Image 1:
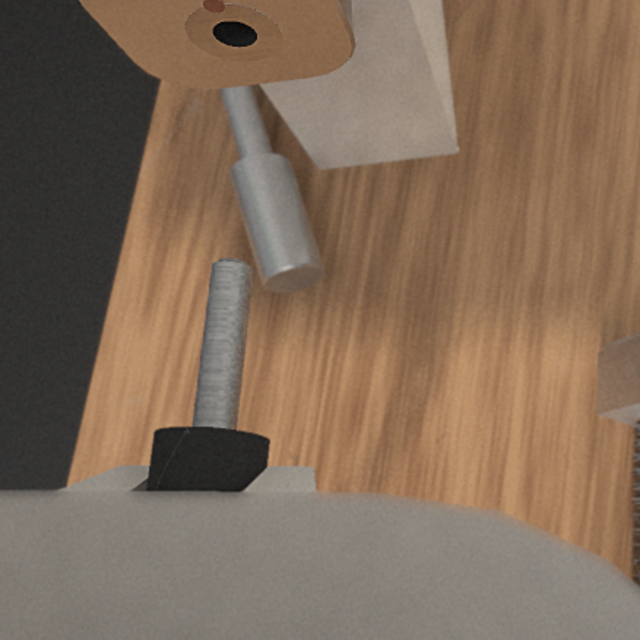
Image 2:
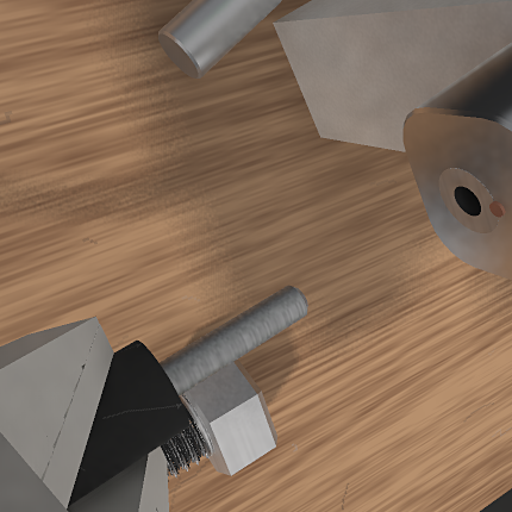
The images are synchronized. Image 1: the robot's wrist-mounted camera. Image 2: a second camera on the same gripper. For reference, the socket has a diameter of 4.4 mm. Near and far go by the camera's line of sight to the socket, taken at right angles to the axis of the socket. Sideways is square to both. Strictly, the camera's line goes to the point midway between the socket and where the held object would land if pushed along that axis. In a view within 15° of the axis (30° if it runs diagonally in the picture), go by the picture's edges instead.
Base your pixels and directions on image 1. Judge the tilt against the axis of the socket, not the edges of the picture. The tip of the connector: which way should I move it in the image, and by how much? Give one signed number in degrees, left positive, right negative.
8°
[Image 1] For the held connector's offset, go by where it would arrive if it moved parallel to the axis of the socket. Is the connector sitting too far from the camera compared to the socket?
Yes
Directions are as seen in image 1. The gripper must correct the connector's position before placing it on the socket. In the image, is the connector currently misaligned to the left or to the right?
To the left
